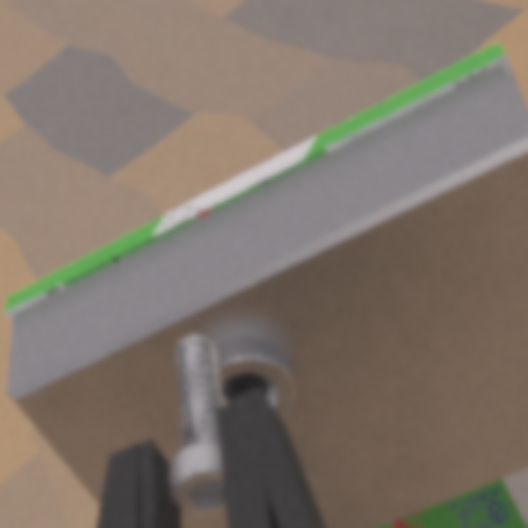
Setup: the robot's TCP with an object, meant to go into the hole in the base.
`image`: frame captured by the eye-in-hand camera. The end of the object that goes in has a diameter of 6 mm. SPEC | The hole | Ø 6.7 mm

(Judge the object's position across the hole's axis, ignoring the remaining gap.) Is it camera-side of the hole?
Yes.

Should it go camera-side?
No.

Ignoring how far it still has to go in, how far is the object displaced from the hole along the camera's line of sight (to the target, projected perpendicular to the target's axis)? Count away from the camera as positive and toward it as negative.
-11 mm

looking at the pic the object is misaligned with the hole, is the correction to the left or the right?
to the right
